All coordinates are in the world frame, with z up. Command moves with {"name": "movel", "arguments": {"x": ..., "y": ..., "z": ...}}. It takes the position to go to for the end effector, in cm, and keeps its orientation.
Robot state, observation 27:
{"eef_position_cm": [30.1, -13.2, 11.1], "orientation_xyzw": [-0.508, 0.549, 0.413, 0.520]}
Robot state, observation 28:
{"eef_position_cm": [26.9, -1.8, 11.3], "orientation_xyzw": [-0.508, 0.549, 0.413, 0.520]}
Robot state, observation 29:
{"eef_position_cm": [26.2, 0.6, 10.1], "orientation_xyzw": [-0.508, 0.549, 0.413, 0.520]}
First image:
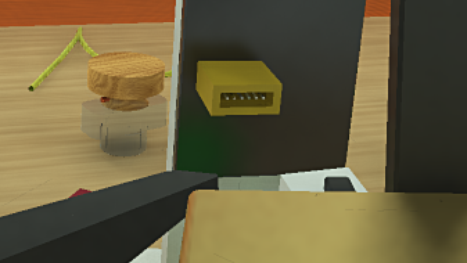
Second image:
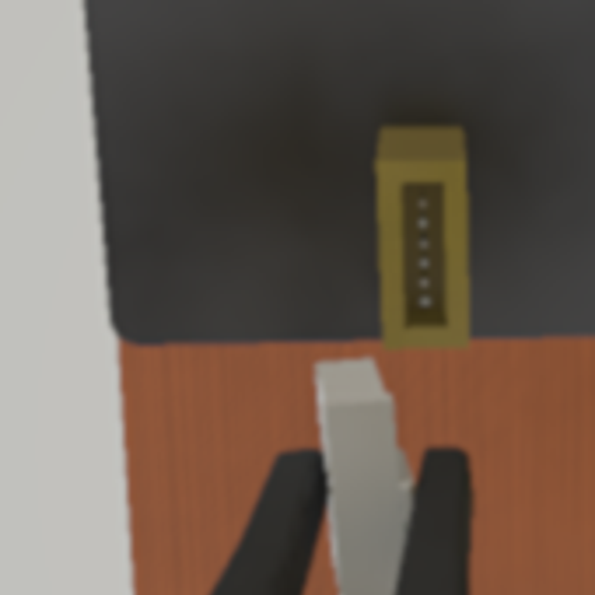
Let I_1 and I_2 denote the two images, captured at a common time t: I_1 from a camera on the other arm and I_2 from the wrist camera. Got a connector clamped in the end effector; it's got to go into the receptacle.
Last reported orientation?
[-0.508, 0.549, 0.413, 0.520]

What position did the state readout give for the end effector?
[26.2, 0.6, 10.1]

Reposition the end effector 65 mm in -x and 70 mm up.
{"name": "movel", "arguments": {"x": 19.7, "y": 0.6, "z": 17.1}}
